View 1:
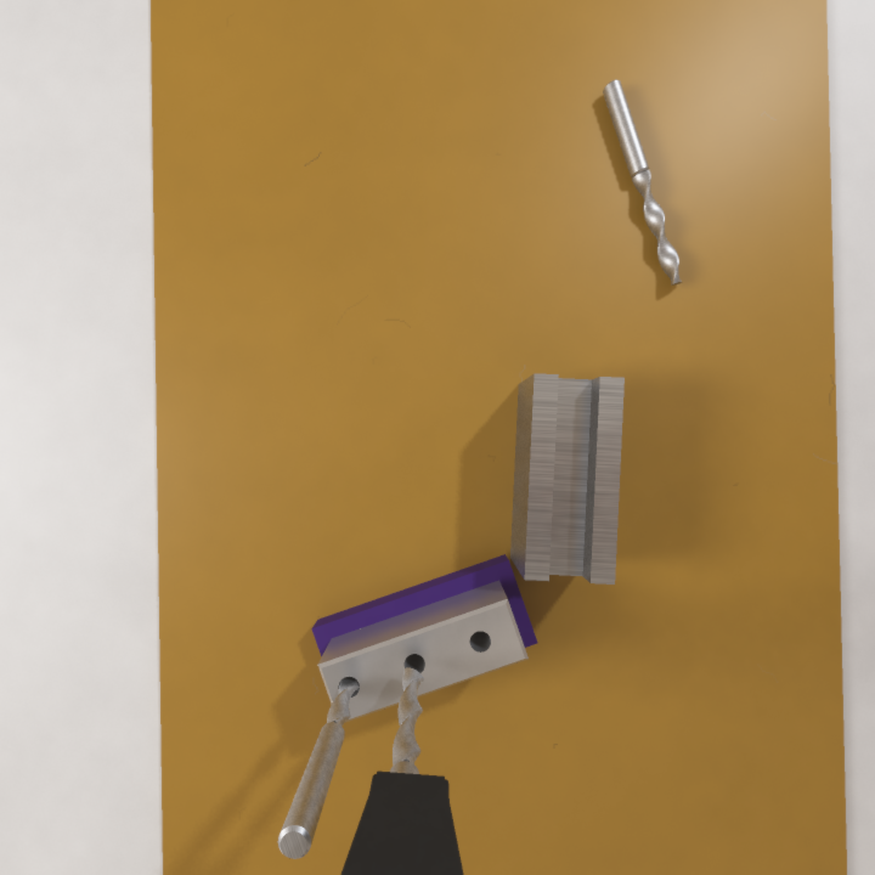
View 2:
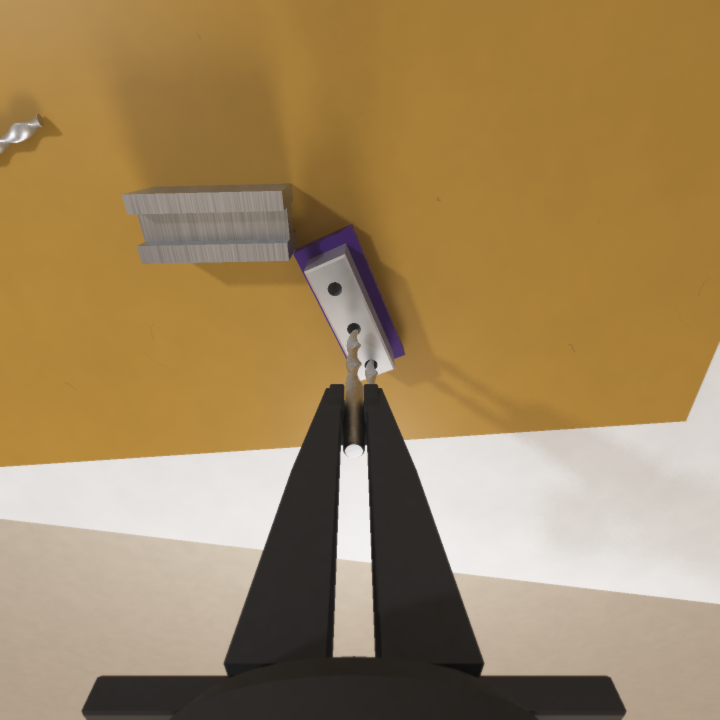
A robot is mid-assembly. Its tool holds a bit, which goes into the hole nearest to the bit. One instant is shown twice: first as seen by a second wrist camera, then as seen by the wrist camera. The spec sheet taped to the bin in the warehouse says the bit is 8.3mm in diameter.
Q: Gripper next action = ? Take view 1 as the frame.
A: It's lined up and straight, so guide it straight in.
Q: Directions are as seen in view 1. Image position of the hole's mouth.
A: (414, 664)
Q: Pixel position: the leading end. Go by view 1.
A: (413, 674)
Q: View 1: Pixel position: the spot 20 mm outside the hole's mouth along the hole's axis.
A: (412, 690)
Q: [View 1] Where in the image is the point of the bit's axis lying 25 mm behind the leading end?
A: (410, 711)
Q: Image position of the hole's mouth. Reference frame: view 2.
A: (353, 329)
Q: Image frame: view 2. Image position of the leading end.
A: (353, 335)
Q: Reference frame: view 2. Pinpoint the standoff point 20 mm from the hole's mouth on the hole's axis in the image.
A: (353, 344)
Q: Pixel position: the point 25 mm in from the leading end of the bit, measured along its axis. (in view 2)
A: (353, 355)
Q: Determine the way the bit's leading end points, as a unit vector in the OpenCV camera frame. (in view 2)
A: [0.00, -0.50, 0.87]
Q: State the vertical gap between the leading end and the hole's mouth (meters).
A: 0.0081
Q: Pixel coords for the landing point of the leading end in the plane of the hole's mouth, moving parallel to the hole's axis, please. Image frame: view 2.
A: (353, 329)
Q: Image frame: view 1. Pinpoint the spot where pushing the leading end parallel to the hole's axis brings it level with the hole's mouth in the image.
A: (414, 664)
